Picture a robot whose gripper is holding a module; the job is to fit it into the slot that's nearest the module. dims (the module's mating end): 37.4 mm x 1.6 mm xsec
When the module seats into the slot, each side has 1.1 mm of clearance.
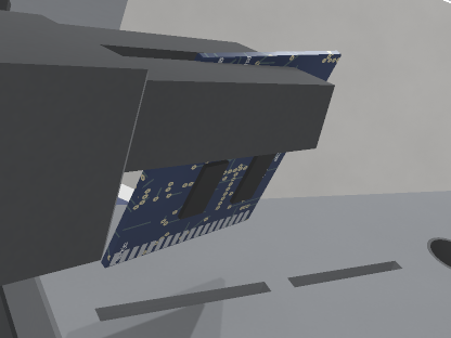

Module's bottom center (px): (182, 239)
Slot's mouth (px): (191, 299)
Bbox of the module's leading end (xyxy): [100, 215, 247, 268]
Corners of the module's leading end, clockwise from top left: (100, 263), (243, 215), (247, 220), (104, 268)
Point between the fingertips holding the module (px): (274, 93)
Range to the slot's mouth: 15.1 cm
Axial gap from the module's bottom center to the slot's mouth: 0.012 m
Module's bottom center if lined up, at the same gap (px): (207, 255)
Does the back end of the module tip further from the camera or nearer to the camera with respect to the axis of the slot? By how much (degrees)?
Nearer, 9.7°
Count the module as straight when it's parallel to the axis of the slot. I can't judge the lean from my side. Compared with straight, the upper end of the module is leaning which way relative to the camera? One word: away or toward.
toward
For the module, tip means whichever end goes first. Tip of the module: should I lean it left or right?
Right.
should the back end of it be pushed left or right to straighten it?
left
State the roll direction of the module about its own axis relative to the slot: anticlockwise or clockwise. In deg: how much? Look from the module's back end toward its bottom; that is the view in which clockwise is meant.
Anticlockwise, 15.5°
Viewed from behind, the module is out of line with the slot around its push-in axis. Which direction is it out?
Counterclockwise
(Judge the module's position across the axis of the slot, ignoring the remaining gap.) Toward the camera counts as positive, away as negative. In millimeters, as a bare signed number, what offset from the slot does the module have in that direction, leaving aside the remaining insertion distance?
-4
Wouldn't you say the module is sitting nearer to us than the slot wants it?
No
